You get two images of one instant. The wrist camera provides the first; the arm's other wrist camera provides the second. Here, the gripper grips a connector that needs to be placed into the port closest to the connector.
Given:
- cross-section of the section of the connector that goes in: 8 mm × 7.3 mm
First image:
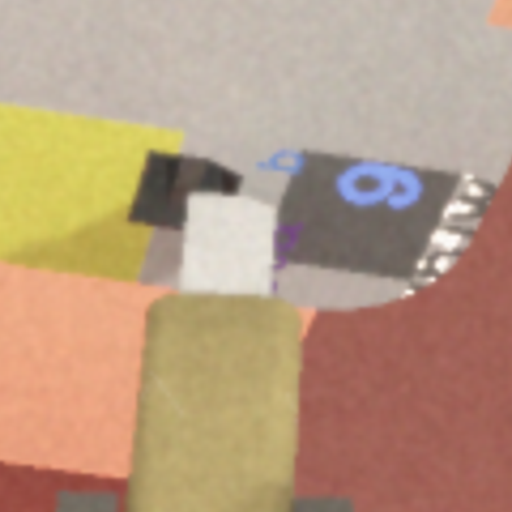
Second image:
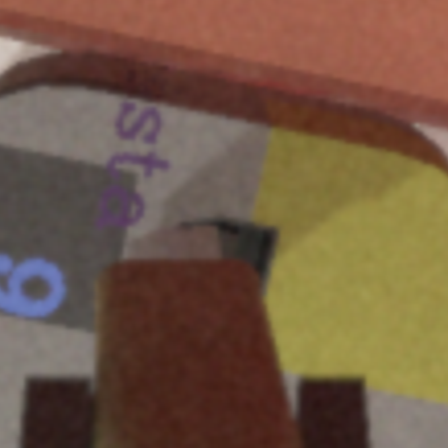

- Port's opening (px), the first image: (186, 193)
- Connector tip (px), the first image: (230, 227)
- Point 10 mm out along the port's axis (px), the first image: (183, 284)
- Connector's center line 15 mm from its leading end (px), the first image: (220, 360)
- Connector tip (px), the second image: (171, 273)
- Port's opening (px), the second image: (218, 271)
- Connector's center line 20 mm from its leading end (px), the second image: (181, 353)
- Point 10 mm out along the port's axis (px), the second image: (220, 300)
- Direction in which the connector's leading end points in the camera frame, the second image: [-0.05, -0.34, 0.94]
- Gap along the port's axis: 3.2 mm
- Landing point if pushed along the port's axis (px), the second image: (172, 264)
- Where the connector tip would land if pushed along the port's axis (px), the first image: (231, 198)
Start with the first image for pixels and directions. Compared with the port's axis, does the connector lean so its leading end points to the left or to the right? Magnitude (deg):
Right, 3 degrees
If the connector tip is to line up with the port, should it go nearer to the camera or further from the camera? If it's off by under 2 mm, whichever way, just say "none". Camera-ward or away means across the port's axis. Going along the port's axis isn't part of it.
none
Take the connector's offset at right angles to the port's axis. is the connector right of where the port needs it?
yes
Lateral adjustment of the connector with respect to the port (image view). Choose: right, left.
Left
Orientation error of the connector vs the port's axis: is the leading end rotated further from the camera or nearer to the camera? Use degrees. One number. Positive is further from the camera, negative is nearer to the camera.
4
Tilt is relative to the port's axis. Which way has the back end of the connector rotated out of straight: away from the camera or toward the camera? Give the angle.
Toward the camera, 4°
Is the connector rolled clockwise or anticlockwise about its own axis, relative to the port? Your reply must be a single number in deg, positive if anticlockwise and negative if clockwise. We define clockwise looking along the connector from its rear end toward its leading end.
12
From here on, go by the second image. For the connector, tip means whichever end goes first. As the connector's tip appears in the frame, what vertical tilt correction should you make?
Tip tilted down
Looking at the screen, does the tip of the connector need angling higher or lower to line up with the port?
Lower
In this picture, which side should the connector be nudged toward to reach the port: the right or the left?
It should be nudged toward the right.
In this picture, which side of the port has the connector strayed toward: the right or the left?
It has strayed toward the left.
